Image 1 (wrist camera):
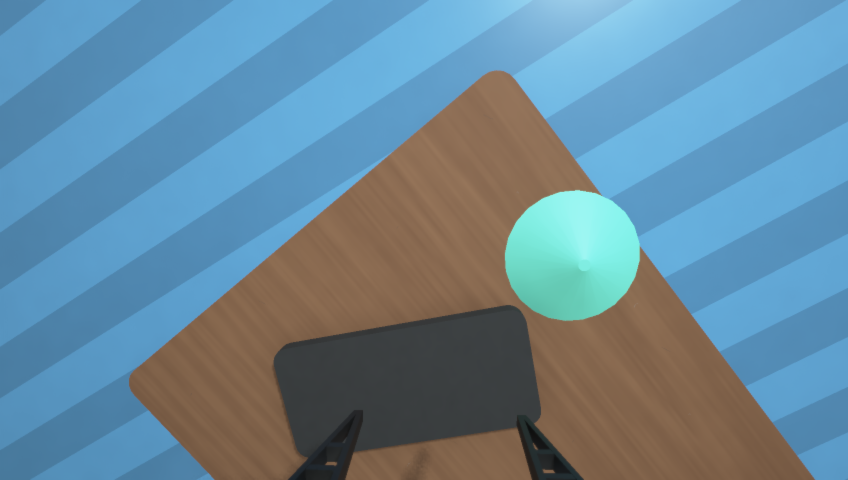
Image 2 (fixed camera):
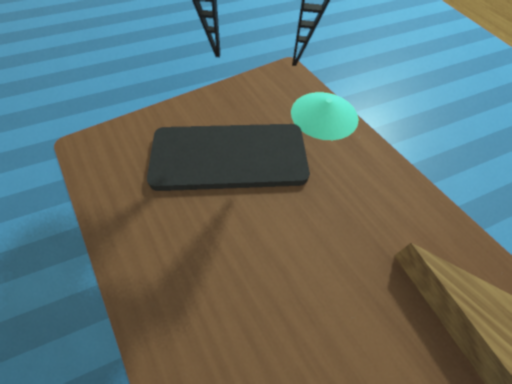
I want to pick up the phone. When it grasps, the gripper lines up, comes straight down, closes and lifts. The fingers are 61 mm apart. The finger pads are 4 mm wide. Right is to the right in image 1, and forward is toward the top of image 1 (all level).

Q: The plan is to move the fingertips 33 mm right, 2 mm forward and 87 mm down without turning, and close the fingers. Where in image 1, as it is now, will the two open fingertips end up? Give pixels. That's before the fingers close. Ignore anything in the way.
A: [445, 328] and [545, 330]

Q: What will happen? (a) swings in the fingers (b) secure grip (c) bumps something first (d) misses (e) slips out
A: c
